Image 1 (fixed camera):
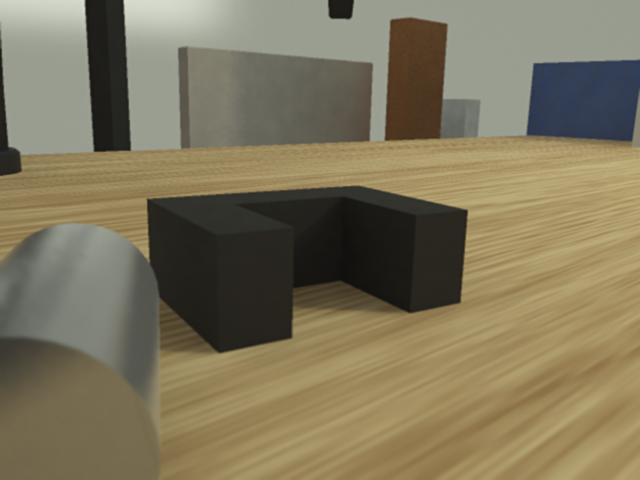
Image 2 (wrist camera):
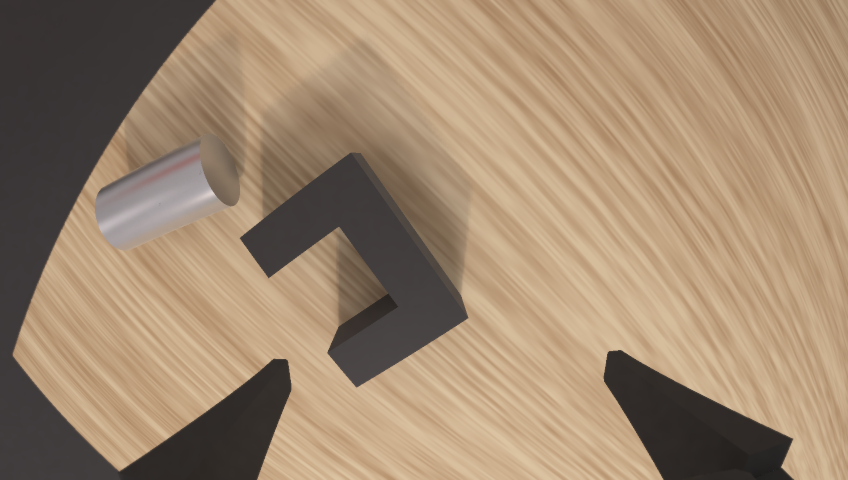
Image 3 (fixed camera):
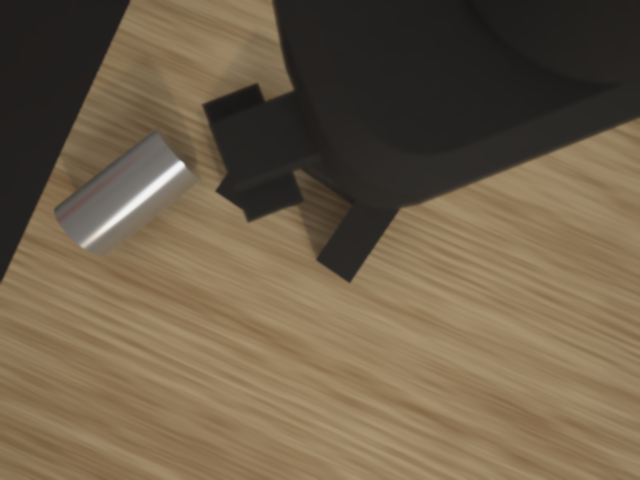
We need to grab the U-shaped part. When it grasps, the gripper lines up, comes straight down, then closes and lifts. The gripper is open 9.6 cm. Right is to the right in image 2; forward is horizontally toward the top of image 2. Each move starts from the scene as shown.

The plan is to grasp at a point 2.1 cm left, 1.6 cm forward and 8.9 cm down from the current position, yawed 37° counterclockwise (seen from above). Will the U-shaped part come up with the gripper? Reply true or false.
true

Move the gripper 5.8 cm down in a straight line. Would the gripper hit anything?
No

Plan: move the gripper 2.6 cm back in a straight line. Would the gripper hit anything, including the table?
No.

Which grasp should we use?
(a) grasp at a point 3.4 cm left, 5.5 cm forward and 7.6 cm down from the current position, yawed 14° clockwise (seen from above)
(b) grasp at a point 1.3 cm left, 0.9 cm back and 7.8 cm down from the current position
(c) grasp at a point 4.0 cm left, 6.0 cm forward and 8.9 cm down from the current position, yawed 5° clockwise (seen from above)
(b)

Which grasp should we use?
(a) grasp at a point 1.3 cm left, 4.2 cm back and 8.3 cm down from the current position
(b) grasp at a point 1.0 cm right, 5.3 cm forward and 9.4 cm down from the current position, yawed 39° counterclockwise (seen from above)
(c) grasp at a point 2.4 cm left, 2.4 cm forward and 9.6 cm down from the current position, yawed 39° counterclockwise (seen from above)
(c)

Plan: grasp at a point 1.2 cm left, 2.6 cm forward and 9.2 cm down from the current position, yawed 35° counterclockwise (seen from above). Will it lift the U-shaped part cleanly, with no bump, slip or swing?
Yes

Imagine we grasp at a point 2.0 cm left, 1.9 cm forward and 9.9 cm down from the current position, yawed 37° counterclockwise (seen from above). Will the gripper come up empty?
No.

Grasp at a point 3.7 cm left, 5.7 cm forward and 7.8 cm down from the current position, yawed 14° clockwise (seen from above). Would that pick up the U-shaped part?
No

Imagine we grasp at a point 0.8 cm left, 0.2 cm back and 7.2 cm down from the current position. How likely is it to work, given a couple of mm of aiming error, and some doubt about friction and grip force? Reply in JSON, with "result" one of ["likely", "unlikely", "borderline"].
{"result": "borderline"}

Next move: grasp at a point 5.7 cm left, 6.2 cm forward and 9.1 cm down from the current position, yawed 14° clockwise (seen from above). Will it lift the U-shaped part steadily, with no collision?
No.

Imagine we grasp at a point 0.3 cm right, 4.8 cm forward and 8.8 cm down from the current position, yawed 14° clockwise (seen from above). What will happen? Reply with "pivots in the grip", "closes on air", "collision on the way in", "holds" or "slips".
collision on the way in
